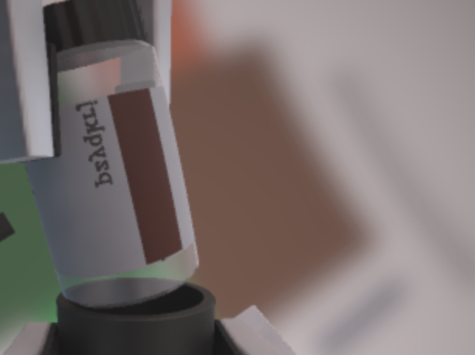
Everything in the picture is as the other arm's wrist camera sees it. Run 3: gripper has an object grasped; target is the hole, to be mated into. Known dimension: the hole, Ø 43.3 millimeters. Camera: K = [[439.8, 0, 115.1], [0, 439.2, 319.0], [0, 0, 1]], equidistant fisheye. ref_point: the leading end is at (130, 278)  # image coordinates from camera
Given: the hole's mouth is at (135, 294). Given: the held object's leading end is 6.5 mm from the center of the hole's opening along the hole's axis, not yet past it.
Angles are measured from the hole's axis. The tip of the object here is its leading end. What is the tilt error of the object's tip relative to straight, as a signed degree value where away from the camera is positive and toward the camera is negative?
+8°

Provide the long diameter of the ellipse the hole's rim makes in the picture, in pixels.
136

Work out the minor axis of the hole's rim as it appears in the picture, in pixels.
36

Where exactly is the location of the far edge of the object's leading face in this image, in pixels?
(129, 258)

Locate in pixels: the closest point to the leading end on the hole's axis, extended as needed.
(135, 274)

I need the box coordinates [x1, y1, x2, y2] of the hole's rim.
[67, 279, 204, 315]

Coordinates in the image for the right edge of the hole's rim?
(203, 294)

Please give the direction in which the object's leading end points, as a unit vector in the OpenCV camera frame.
[0.23, 0.87, 0.43]

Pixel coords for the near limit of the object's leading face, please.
(132, 304)

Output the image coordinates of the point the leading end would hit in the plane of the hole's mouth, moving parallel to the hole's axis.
(131, 299)

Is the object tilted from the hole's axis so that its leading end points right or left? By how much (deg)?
12 degrees right

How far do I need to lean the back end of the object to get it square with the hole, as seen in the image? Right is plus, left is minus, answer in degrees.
12°
